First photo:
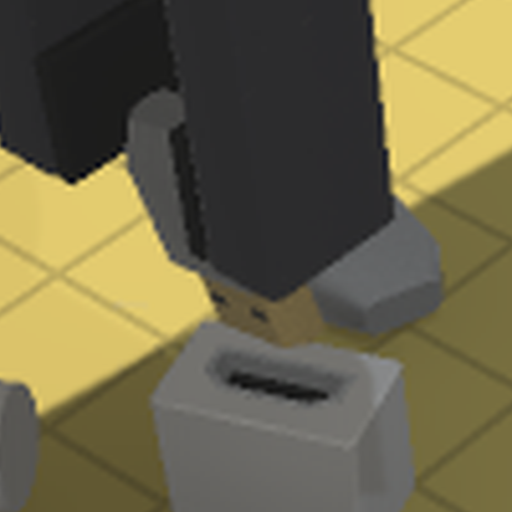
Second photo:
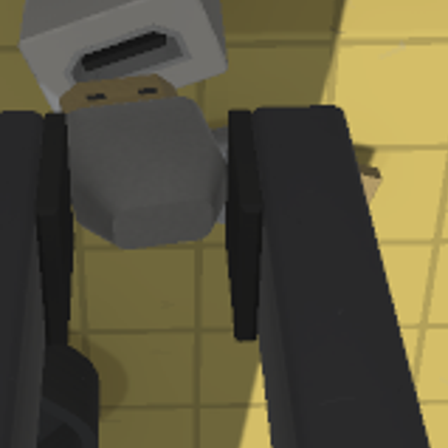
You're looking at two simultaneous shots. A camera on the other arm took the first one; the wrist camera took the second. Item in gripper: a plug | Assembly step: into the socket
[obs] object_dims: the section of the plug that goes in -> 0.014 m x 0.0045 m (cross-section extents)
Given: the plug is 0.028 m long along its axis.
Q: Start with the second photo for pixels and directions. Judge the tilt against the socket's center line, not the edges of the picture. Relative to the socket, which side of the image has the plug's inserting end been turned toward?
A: Left
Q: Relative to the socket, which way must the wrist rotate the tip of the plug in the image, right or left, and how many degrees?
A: Right, 10.3 degrees
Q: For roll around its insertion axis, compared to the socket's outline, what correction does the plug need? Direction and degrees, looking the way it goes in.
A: Counterclockwise 20.8°
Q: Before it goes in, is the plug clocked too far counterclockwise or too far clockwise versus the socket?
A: clockwise
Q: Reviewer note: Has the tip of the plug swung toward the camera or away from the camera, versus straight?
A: The tip has swung 7.1° away from the camera.
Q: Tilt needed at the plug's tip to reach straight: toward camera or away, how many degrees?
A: Toward, 7.1°
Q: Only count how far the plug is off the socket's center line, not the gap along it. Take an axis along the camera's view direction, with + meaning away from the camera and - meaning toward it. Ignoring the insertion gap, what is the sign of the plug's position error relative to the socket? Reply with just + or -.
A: -
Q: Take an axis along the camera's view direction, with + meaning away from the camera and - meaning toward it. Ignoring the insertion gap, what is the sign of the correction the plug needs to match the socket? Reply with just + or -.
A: +
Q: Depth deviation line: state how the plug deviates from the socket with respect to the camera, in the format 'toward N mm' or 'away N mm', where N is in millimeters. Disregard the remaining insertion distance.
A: toward 0.7 mm
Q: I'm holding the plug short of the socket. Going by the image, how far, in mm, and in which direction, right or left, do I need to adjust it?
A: 0.9 mm, right
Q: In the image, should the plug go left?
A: No
